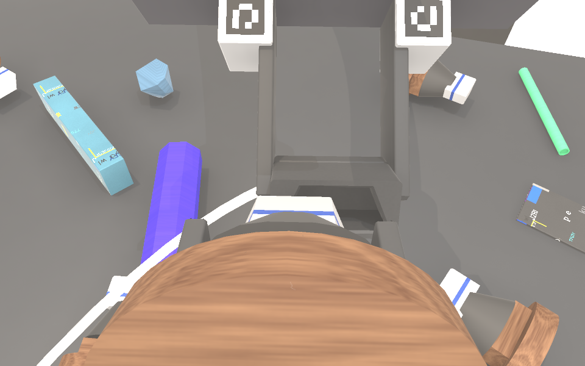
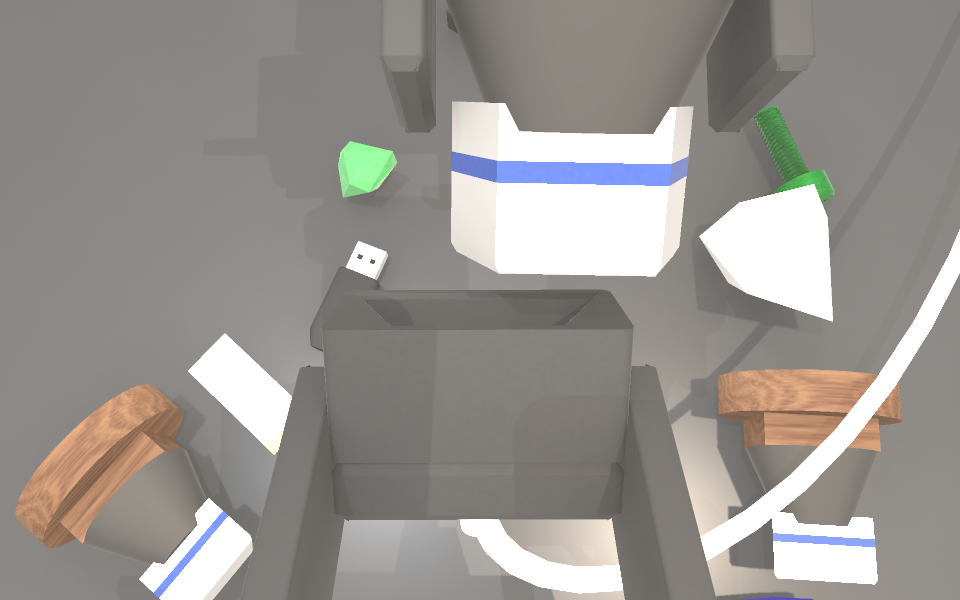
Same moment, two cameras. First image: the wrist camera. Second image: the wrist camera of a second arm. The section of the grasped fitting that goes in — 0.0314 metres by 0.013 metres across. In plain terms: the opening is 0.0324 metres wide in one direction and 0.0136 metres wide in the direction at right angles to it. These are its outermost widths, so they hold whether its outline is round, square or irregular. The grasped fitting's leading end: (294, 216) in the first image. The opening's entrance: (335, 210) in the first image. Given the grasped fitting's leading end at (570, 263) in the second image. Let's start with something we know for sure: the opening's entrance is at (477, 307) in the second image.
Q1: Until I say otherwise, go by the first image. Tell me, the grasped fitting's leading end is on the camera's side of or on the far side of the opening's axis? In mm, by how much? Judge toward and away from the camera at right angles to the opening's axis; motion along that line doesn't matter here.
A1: camera's side, 2 mm

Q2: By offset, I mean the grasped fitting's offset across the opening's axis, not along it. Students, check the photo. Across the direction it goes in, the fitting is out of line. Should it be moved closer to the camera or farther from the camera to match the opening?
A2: Farther

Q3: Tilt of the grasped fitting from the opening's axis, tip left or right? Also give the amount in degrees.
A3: right, 1°

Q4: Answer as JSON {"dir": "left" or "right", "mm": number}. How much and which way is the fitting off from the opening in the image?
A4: {"dir": "left", "mm": 12}
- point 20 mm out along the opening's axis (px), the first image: (342, 241)
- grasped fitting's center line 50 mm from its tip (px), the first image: (288, 334)
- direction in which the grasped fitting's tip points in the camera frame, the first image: [0.02, -0.34, 0.94]
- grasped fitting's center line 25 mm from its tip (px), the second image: (582, 58)
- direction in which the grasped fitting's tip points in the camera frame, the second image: [-0.02, 0.96, 0.29]
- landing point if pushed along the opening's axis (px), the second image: (569, 308)
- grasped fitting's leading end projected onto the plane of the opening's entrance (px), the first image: (294, 208)
